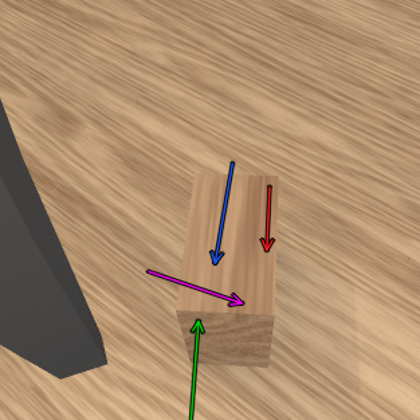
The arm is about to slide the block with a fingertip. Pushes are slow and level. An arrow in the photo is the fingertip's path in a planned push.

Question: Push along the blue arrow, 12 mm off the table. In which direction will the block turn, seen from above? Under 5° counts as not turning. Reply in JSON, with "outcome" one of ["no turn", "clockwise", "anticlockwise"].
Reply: {"outcome": "anticlockwise"}
